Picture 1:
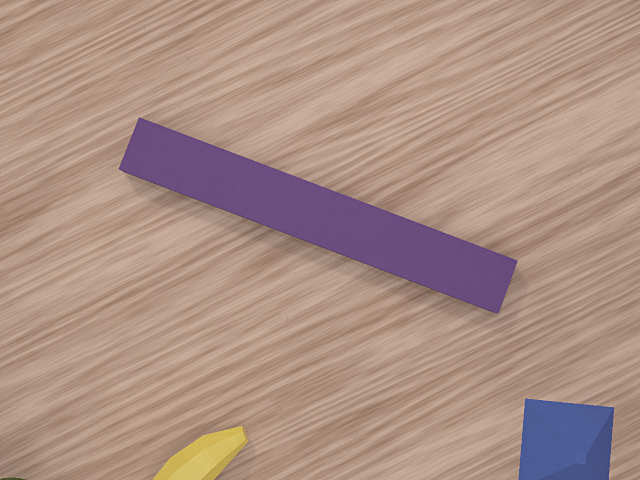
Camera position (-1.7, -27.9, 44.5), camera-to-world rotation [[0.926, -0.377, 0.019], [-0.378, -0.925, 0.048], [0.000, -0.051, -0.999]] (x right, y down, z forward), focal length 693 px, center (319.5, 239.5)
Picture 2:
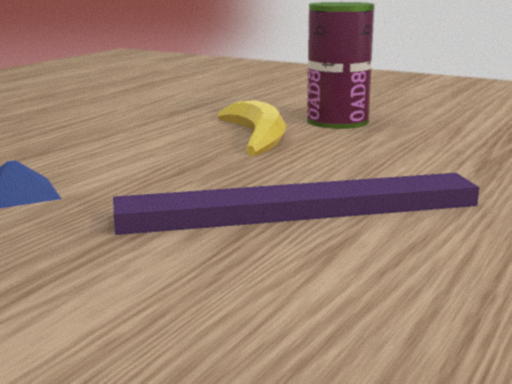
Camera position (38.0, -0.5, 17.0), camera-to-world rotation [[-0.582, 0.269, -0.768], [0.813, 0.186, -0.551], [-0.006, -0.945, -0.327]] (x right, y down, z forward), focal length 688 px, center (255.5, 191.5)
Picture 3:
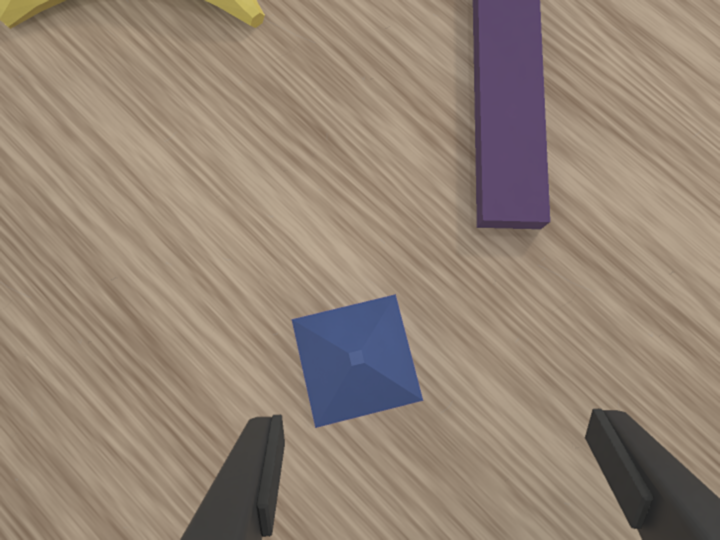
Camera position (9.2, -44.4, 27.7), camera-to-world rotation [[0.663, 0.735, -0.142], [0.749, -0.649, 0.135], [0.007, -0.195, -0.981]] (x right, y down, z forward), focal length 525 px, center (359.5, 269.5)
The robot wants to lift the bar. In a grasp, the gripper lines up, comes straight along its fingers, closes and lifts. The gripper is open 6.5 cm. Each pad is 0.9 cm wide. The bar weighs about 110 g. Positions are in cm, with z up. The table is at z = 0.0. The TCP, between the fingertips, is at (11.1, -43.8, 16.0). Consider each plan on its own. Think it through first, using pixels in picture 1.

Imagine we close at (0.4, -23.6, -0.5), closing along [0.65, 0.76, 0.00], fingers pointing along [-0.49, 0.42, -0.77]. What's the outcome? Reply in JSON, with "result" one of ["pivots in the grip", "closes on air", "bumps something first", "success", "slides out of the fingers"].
Open fingertips: (309, 249) and (340, 155)
Their height above the table: -0.5 cm
Way in: a finger hits the table at (354, 155).
Answer: {"result": "bumps something first"}

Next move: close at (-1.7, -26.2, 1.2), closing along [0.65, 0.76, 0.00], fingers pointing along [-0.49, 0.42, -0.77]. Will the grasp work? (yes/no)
Open fingertips: (293, 299) and (325, 200)
Their height above the table: 1.2 cm
Way in: a finger hits the bar at (337, 201).
Answer: no

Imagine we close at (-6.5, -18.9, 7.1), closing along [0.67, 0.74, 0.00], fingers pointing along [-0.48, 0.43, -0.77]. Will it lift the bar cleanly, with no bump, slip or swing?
Open fingertips: (153, 211) and (195, 100)
Their height above the table: 7.1 cm
Way in: clear.
Between the pads: nothing. They close 7.0 cm short of it.
Answer: No

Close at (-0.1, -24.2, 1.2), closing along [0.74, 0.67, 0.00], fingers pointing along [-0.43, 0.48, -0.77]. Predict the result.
Open fingertips: (298, 258) and (343, 165)
Their height above the table: 1.2 cm
Way in: clear.
The fingers overlap it by 0.7 cm from their tips.
Width at the pads: 3.5 cm
Once gripped, the pads press on it about 5° from head-on.
Weight: about 110 g
Center of mass: (317, 215)
The pads can hold that.
Answer: It's held firmly, and lifts cleanly.
